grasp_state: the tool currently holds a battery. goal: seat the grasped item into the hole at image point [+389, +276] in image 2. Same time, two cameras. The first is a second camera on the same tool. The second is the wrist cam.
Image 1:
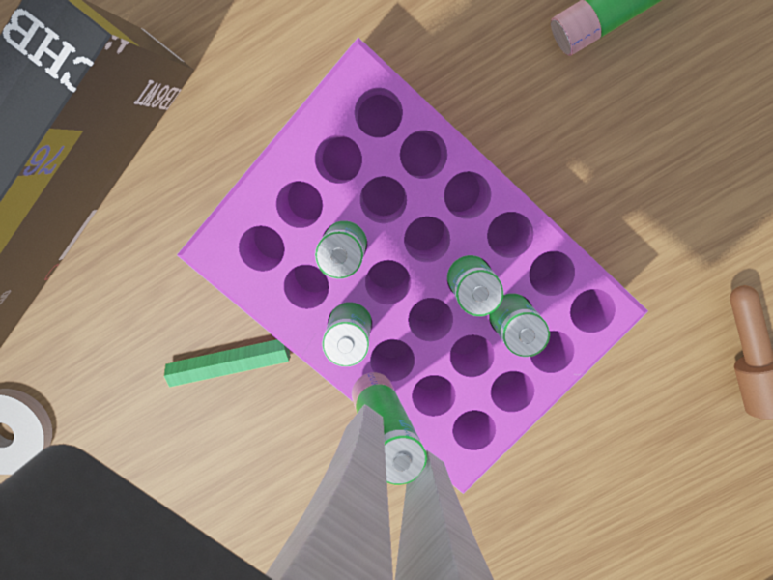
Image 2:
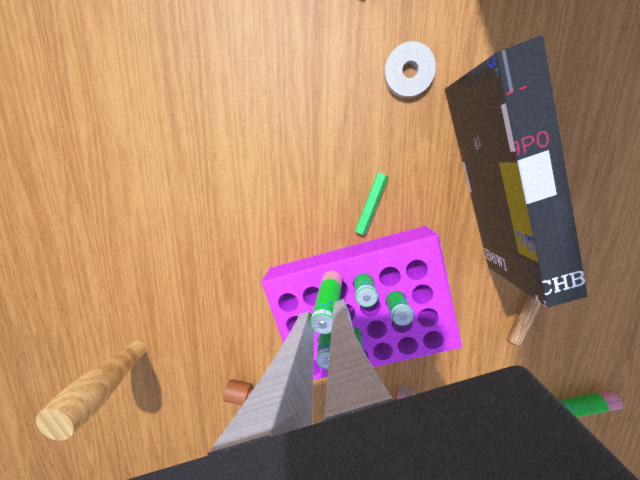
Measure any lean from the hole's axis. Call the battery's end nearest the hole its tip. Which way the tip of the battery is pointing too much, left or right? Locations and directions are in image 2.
It points too much to the right.

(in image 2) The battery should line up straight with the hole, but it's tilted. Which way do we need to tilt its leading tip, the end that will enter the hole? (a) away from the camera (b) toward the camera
a

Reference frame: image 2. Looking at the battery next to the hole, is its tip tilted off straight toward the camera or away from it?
Its tip is tilted off toward the camera.

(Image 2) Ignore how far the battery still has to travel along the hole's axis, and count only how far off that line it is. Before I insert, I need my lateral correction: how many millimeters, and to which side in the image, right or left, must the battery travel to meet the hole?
41 mm, right
